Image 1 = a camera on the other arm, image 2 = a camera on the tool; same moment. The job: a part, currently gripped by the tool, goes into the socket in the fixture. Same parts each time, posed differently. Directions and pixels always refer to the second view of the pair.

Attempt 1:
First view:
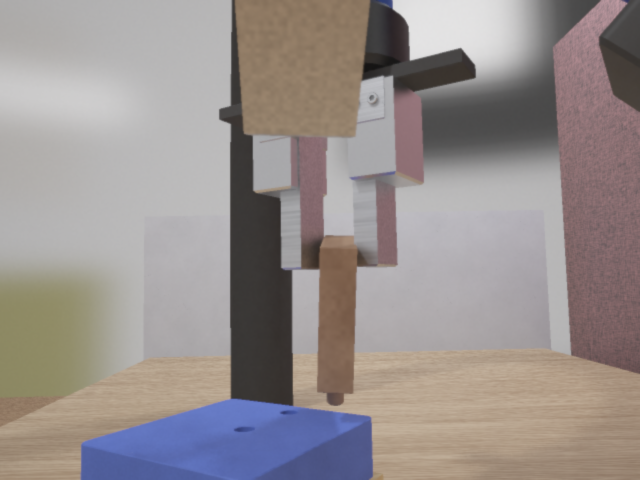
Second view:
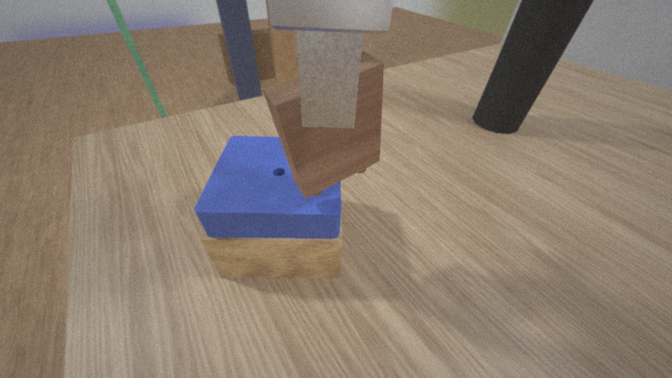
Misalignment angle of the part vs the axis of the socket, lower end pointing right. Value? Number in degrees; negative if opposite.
8

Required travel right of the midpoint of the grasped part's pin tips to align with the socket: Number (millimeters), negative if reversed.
-23.2

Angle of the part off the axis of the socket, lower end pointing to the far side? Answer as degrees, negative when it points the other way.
7

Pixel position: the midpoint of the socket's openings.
x=302, y=172

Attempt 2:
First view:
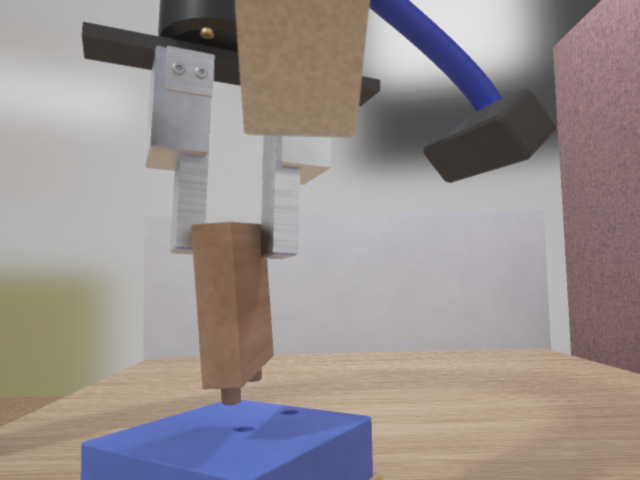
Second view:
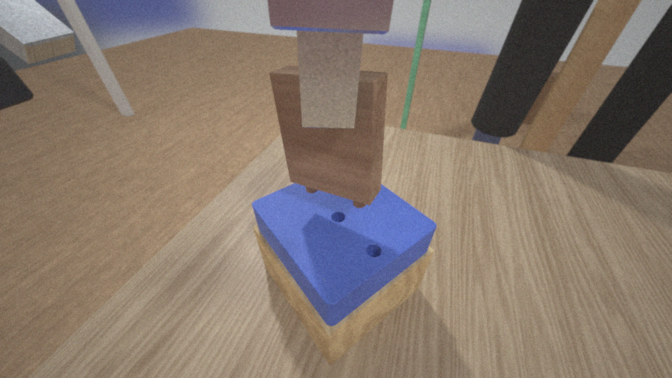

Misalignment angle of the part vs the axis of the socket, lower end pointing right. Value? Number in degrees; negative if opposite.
4

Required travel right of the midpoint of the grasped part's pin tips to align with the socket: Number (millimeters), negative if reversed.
12.0

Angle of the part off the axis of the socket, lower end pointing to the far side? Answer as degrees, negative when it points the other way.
-4

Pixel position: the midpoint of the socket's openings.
x=355, y=232

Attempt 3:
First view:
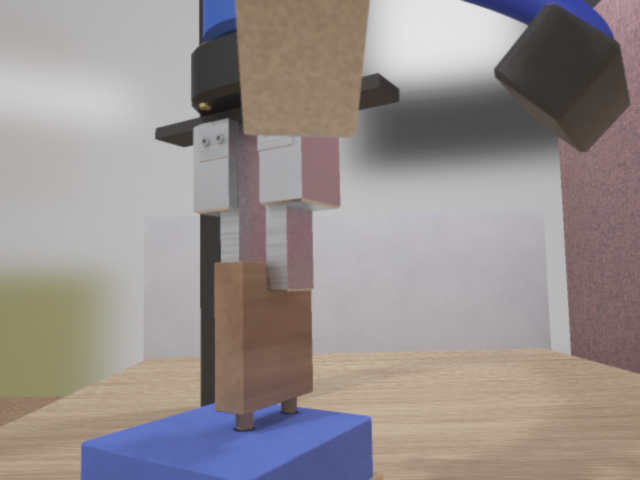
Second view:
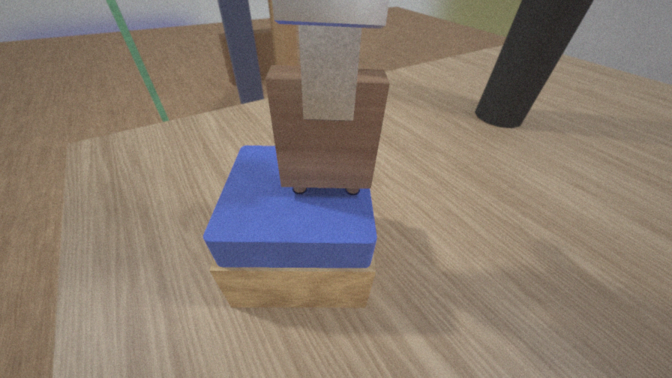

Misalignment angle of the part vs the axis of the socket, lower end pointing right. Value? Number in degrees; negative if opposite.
0

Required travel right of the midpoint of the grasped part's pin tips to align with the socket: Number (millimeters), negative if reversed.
0.0

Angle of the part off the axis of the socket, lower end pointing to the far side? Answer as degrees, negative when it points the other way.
0

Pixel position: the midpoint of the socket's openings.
x=326, y=189
